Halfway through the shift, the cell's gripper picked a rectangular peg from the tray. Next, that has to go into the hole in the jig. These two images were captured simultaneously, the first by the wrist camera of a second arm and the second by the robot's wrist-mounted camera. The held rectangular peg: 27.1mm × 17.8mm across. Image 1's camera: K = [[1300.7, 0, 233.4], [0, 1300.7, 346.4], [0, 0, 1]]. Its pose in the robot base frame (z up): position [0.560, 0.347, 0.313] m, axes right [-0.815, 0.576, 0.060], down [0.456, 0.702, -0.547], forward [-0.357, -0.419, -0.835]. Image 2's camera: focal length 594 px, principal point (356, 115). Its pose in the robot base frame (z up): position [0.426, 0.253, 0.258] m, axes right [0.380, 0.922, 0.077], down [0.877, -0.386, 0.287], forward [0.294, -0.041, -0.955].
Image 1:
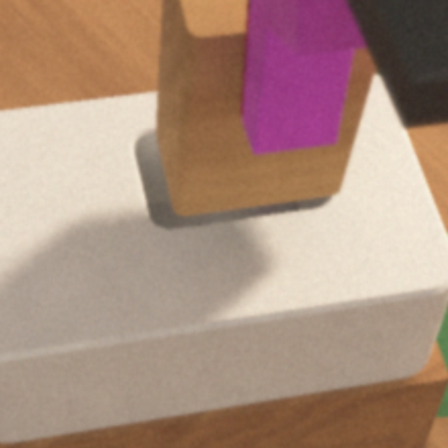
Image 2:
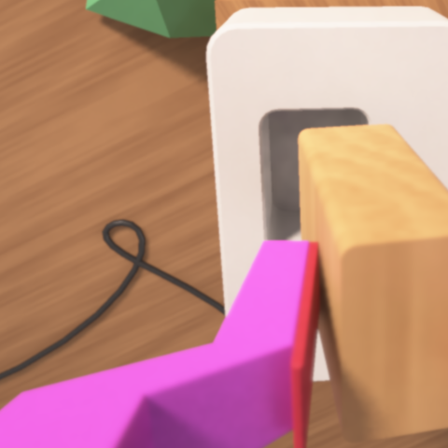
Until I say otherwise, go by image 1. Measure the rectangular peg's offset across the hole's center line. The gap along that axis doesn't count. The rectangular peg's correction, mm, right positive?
-2.7 mm

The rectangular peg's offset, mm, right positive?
2.7 mm

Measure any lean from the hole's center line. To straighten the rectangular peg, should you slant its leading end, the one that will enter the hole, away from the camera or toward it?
toward

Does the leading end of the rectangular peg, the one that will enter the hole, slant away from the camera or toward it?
away

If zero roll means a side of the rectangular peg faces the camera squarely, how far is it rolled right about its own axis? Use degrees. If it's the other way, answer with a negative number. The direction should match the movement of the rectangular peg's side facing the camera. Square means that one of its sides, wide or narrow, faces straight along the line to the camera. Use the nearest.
21

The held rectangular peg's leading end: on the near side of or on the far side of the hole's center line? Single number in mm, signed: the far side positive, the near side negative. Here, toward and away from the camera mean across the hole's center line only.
-5.1

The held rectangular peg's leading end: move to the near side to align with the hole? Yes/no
No

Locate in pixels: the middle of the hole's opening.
(230, 168)

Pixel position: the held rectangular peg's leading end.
(248, 158)

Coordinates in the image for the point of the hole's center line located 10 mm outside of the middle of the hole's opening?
(234, 126)

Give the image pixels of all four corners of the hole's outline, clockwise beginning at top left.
(129, 133), (302, 111), (334, 204), (153, 229)

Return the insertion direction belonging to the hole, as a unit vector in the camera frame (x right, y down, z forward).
[-0.06, 0.55, 0.83]

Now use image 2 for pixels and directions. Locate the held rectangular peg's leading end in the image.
(348, 196)

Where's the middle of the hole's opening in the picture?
(316, 183)

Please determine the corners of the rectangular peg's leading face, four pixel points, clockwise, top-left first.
(297, 129), (395, 123), (393, 256), (302, 265)

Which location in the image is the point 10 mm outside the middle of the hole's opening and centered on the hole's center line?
(317, 205)

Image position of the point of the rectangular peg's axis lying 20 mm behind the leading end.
(372, 249)

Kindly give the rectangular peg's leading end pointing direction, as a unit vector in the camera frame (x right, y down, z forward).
[-0.20, -0.28, 0.94]

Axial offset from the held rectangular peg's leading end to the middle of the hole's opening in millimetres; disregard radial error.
8.6 mm

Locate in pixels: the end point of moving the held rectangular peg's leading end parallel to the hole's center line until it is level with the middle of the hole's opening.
(345, 177)

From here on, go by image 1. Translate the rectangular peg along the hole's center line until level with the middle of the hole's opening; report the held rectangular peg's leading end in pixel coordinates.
(244, 193)
